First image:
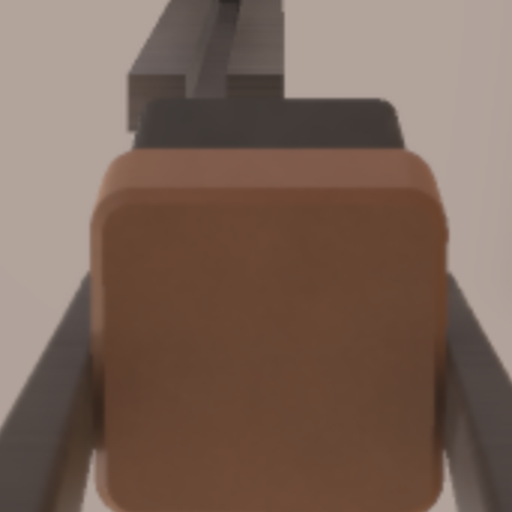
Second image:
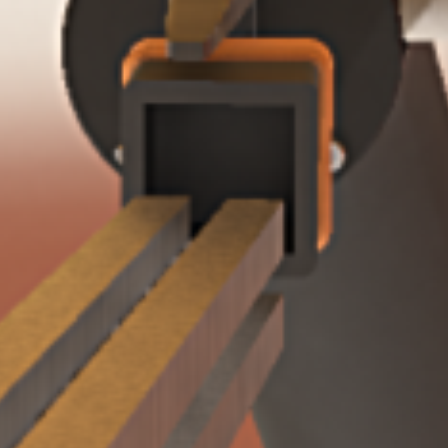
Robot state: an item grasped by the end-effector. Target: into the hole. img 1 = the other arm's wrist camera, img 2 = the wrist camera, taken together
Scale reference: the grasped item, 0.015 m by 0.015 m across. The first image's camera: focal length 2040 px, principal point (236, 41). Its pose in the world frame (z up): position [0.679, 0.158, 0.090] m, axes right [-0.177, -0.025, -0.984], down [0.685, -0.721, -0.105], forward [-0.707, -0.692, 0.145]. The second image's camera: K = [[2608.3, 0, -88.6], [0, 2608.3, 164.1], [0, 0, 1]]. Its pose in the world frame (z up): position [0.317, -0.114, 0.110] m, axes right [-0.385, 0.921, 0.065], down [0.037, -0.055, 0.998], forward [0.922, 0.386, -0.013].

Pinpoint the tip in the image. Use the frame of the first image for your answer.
(206, 152)
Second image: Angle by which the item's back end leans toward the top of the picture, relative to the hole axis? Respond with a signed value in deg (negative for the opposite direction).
0
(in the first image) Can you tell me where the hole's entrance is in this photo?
(268, 221)
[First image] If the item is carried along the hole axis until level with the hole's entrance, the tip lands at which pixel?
(198, 221)
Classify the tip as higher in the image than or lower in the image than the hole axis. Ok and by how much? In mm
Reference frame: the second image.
lower, 6.0 mm
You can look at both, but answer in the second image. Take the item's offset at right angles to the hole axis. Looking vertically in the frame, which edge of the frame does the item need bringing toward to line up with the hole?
The top edge
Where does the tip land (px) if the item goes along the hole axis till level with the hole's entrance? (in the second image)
(218, 233)
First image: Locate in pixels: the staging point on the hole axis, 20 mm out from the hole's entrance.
(268, 160)
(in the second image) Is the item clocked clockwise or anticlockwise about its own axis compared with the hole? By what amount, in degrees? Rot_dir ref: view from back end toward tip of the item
0 degrees
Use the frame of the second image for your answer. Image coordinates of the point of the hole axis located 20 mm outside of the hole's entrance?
(209, 209)
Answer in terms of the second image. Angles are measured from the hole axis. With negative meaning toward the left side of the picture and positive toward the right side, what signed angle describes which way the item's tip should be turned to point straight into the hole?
-5°
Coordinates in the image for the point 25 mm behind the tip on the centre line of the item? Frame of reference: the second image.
(171, 320)
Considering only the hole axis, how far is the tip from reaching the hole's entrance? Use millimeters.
22.7 mm
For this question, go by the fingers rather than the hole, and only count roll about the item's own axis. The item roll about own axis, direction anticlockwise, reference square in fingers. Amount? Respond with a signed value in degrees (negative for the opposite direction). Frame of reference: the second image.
0
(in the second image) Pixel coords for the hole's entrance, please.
(218, 179)
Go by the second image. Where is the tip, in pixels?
(209, 271)
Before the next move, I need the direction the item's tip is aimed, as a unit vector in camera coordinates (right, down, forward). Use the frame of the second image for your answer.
[0.25, -0.14, 0.96]
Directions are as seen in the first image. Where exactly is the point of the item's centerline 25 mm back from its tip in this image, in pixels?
(214, 113)
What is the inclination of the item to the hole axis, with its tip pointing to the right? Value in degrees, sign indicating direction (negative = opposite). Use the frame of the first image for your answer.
-1
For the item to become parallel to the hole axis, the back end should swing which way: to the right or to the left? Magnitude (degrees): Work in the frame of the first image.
left, 1 degree
